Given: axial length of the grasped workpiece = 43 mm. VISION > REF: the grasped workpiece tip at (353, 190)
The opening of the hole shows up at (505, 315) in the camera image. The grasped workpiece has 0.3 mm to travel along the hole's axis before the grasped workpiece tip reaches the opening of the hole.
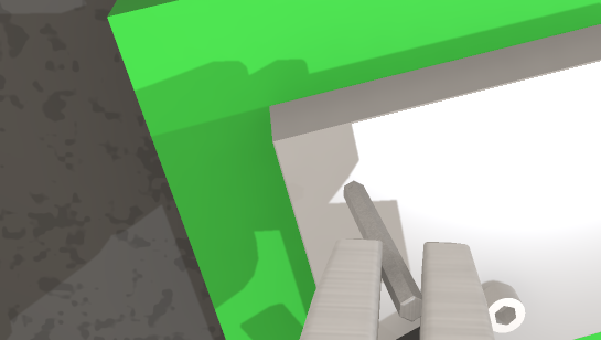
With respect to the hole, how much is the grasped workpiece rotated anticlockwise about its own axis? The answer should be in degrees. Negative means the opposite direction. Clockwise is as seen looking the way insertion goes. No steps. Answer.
-14

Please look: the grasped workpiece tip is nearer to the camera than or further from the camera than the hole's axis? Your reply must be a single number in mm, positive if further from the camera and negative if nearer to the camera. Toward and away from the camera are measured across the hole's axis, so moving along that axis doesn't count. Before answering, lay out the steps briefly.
Leading end at (353, 190), hole at (505, 315)
Gap along the axis ≈ 0.3 mm
Pushed straight in, it lands at (353, 189)
Its miss has a component of 174.1 px nearer to the camera
Scale that way ≈ 4.63 px/mm
Offset = 174.1 / 4.63 = 37.6 mm
=> -37.6

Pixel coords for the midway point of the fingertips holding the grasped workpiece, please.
(402, 258)

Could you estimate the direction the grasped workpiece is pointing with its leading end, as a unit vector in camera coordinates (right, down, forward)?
[-0.27, -0.41, 0.87]

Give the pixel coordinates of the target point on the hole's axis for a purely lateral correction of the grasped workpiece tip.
(505, 316)
